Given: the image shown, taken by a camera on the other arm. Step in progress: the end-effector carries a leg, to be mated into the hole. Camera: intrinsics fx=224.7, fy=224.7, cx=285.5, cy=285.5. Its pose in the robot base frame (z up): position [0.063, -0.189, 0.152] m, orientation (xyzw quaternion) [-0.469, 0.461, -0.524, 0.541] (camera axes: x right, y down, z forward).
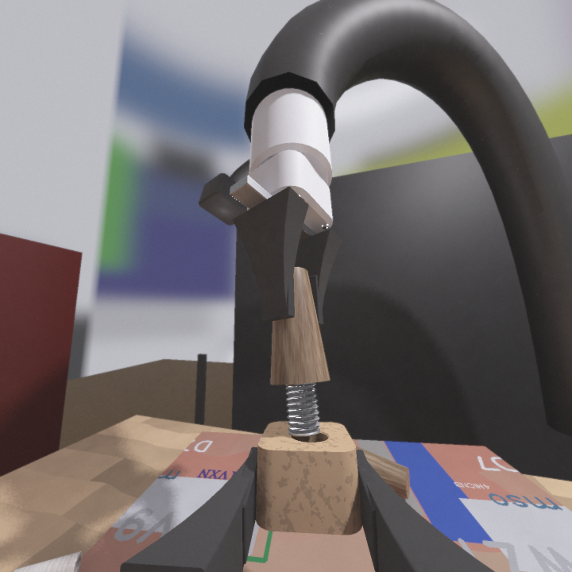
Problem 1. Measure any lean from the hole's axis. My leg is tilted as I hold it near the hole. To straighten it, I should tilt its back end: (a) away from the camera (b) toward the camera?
b

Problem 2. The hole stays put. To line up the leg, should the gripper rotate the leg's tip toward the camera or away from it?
Rotate the tip 2.6° away from the camera.

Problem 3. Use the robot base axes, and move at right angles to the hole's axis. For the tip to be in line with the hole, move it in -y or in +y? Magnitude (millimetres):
-y, 2.4 mm

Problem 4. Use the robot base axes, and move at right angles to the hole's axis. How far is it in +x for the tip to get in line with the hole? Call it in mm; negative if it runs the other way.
-1.5

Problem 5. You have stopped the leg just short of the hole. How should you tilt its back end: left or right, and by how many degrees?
Right, 4.1°

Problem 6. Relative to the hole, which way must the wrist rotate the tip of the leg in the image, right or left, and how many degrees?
Left, 4.1 degrees

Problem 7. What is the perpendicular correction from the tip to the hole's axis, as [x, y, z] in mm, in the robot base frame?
[-1.5, -2.4, 0.3]

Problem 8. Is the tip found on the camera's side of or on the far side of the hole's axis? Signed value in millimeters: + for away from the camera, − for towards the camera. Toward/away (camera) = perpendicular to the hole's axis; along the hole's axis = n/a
1.4

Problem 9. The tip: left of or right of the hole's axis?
left

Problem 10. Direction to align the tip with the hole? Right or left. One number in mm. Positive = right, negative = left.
2.5

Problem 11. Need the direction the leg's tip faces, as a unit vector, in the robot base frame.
[-0.22, -0.07, -0.97]
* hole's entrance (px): x=309, y=435
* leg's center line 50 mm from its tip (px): x=295, y=328
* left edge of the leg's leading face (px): x=289, y=433
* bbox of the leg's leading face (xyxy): [289, 428, 319, 437]
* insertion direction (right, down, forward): [0.00, 0.95, -0.31]
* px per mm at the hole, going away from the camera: 0.7
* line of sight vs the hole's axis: 74.2 deg
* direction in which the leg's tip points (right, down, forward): [0.07, 0.93, -0.35]

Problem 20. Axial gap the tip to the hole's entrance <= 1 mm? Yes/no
yes
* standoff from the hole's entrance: 0.8 mm
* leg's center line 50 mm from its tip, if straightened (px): x=302, y=327
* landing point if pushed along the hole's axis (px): x=304, y=434
